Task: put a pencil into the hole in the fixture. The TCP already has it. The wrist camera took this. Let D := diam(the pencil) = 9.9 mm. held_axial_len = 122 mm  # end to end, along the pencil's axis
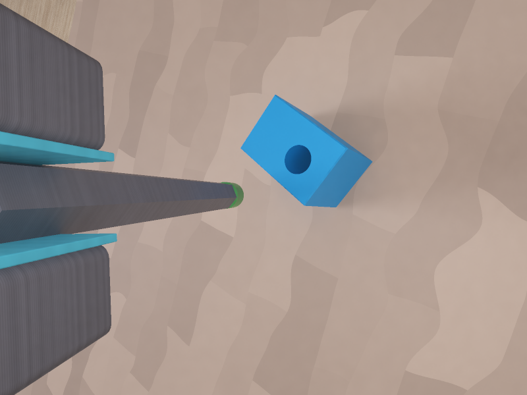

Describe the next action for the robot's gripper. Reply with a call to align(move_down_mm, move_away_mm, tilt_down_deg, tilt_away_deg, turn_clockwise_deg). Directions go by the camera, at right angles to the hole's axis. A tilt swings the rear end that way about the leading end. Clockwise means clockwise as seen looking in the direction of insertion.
align(-17.7, -24.4, 1, 22, 0)
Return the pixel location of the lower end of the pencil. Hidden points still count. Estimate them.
(232, 195)
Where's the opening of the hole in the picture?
(297, 159)
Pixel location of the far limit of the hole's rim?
(284, 157)
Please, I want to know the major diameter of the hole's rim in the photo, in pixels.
30 px
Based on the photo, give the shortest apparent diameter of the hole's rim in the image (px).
26 px
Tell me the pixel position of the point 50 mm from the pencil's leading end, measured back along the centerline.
(182, 196)
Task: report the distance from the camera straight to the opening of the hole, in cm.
12.7 cm
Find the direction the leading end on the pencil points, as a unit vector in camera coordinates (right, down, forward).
[0.17, -0.01, 0.99]
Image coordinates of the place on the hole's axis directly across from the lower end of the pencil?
(294, 158)
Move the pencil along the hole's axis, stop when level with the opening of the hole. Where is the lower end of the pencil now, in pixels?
(236, 195)
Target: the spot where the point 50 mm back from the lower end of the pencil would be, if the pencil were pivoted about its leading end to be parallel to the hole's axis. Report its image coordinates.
(124, 186)
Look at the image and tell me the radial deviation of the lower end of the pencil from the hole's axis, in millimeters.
30.2 mm
